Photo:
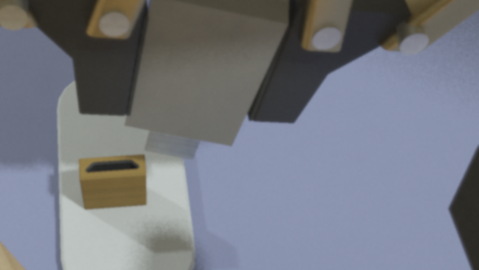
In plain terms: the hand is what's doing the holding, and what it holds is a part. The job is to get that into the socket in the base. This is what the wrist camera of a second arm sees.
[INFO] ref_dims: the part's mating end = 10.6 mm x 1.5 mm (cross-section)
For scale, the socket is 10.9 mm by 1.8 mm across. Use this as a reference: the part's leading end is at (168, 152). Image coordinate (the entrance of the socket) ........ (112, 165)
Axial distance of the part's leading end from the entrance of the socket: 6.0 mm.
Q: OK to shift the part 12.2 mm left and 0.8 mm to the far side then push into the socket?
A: No. Tilt the part's top 9.0° left, pivoting on its tip. Roll it 11.7° counterclockwise, as seen from its top. Then make that move, and slide it straight in.
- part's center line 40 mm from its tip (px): (214, 15)
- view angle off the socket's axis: 33.2°
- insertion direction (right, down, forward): [0.00, 0.49, 0.87]
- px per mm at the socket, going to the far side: 3.8
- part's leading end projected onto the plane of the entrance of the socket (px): (168, 167)
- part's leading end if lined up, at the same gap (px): (111, 150)
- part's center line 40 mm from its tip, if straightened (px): (175, 12)
